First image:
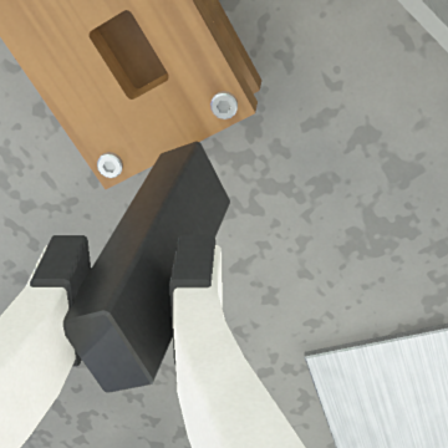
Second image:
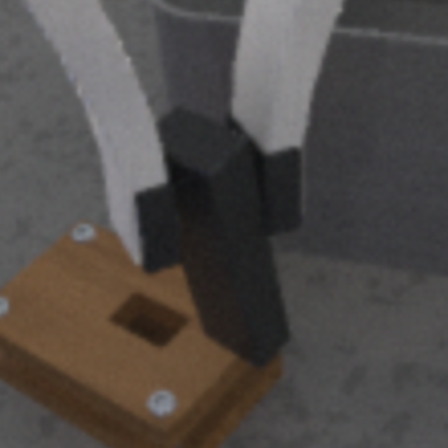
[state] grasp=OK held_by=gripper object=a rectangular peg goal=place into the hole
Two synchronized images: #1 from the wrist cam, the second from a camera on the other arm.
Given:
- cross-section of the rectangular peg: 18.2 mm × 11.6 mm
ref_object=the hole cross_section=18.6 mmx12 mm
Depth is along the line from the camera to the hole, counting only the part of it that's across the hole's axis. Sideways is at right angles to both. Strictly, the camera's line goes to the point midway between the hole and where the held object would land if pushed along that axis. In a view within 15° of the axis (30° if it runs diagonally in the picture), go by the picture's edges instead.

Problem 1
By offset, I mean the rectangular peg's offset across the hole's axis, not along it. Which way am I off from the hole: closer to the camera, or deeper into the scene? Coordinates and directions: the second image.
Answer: Closer to the camera.
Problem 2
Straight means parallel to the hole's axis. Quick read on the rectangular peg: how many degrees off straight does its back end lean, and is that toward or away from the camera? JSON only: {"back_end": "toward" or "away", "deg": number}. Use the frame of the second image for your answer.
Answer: {"back_end": "toward", "deg": 7}
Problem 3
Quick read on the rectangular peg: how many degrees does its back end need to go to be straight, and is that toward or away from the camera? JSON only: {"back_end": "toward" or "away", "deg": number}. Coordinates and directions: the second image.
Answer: {"back_end": "away", "deg": 7}
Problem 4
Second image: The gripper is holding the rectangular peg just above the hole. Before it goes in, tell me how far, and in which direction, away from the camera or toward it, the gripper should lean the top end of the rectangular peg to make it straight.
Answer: 7 degrees, away from the camera
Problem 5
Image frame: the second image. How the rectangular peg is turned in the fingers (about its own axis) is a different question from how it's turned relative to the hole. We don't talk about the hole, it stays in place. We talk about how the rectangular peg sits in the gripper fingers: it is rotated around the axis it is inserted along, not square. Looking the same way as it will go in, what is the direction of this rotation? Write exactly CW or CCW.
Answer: CCW
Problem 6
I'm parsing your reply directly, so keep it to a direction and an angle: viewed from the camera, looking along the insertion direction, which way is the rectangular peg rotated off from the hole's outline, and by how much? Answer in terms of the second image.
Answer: clockwise 5°
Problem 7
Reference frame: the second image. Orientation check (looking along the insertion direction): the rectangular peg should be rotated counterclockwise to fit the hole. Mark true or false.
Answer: True
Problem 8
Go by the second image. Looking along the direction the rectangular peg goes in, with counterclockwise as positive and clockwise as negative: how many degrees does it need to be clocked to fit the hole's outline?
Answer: 5°
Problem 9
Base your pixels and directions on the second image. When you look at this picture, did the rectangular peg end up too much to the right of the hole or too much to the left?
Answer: right
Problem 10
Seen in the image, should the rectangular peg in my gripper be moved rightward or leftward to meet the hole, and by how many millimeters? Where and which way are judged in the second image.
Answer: Leftward, 22.9 mm
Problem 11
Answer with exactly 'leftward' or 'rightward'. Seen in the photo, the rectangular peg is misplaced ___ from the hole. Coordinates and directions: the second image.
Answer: rightward
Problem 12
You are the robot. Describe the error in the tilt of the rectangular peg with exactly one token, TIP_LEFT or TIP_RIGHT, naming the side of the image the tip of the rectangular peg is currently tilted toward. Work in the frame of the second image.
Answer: TIP_RIGHT
